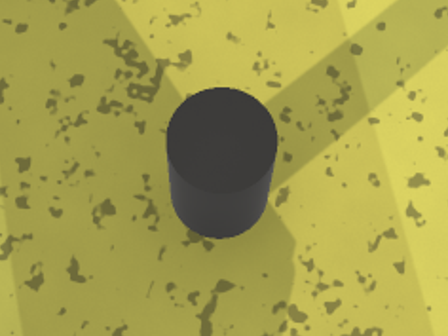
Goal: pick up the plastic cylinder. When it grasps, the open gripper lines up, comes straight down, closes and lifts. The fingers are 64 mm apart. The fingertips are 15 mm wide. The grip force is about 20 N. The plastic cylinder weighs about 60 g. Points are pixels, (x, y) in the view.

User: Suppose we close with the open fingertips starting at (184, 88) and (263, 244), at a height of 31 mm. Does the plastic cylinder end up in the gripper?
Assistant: Yes.
